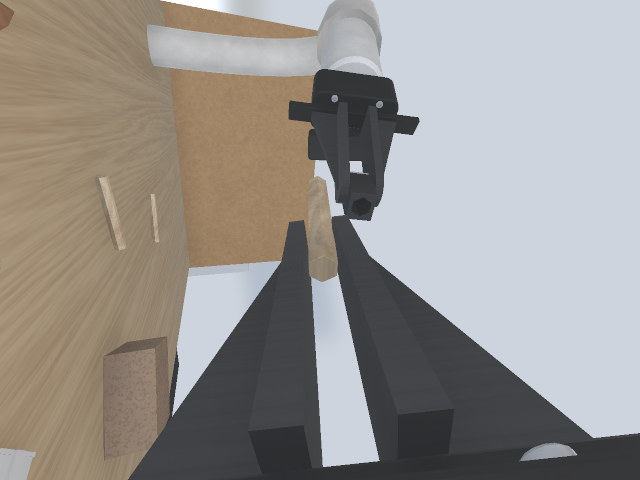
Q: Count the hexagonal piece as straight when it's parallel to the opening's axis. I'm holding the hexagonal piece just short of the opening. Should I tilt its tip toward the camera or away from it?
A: Toward the camera.

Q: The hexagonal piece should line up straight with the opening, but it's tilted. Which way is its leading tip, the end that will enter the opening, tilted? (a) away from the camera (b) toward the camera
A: a

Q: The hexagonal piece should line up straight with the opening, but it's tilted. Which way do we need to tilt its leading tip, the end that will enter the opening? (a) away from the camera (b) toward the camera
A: b

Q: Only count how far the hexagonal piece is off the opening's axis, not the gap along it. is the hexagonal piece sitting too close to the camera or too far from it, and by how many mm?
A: too close to the camera, 20.2 mm

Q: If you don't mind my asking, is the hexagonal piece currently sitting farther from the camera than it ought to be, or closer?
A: closer

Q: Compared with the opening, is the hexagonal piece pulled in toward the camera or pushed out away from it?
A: Pulled in

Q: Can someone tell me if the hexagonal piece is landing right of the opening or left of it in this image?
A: It's landing left of it.

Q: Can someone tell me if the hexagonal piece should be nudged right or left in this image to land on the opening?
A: It should be nudged right.

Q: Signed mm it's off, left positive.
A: 22.1 mm

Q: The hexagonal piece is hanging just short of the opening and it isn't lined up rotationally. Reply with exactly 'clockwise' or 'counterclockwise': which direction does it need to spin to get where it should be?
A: clockwise

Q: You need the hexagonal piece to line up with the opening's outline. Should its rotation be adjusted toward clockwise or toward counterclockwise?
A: It should be adjusted toward clockwise.
